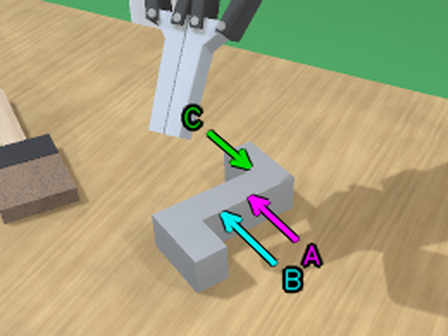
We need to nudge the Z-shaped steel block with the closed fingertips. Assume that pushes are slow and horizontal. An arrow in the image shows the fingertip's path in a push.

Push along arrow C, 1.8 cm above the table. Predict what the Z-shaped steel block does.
It slides, and turns clockwise by about 15° (seen from above).
